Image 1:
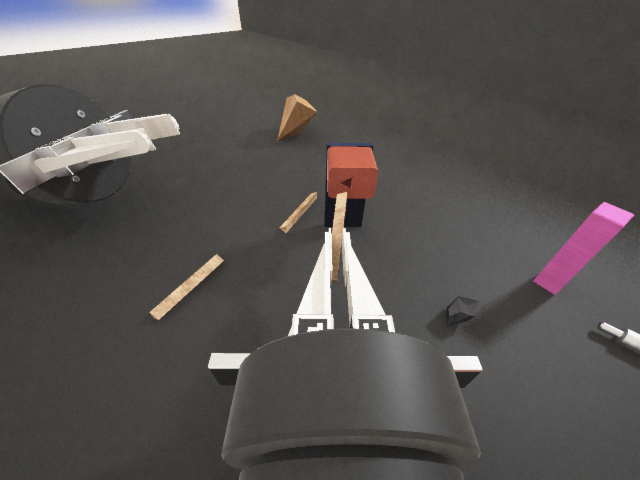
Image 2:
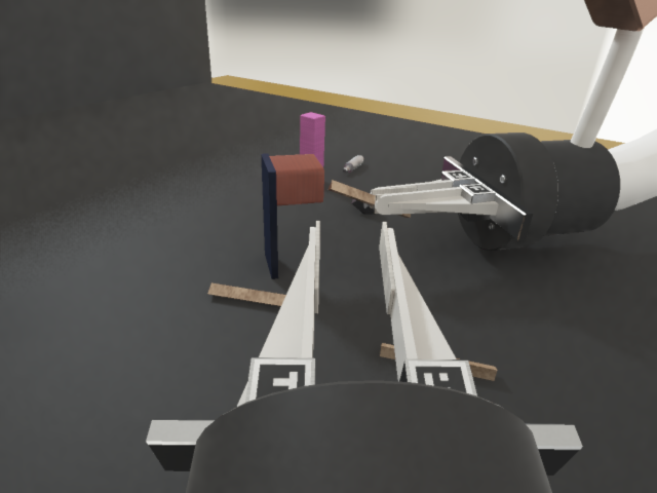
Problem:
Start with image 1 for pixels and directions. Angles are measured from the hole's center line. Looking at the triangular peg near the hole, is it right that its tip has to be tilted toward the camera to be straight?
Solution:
No
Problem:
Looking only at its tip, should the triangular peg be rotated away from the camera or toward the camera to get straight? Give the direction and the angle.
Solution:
Away from the camera, 20.0°
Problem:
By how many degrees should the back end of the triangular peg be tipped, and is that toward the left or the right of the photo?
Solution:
11.3°, toward the right.
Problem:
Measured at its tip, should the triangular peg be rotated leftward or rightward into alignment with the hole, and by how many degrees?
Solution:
Leftward, 11.3°
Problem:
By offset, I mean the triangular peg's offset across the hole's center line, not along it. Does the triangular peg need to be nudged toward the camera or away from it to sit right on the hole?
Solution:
Toward it
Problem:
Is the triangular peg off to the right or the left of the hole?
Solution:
It's off to the left.
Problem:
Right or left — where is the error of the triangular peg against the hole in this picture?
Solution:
Left
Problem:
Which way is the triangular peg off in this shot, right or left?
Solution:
It's off to the left.
